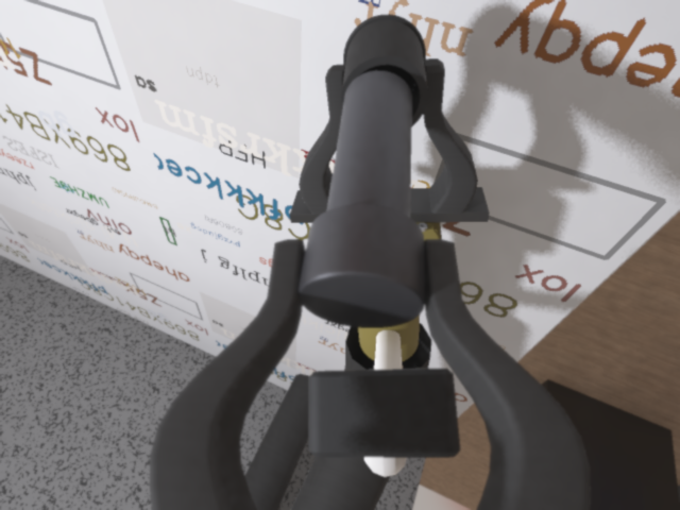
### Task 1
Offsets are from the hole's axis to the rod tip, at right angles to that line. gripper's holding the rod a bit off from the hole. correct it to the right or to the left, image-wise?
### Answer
to the right
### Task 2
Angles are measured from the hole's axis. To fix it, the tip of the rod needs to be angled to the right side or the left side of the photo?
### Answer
It needs to be angled to the left side.
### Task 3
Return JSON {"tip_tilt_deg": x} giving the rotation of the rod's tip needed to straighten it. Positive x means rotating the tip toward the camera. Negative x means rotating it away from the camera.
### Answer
{"tip_tilt_deg": -8}
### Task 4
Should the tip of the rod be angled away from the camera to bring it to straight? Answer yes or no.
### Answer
yes
